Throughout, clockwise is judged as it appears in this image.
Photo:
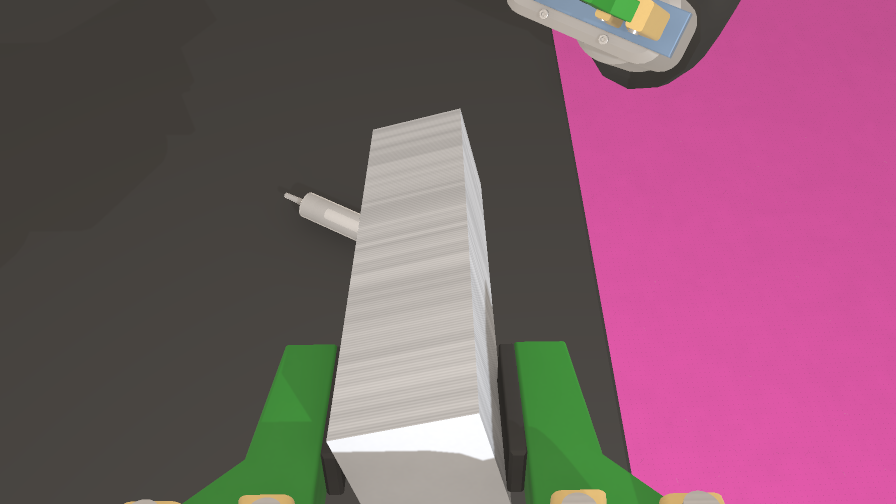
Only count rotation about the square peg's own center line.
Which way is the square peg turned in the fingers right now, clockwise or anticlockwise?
anticlockwise
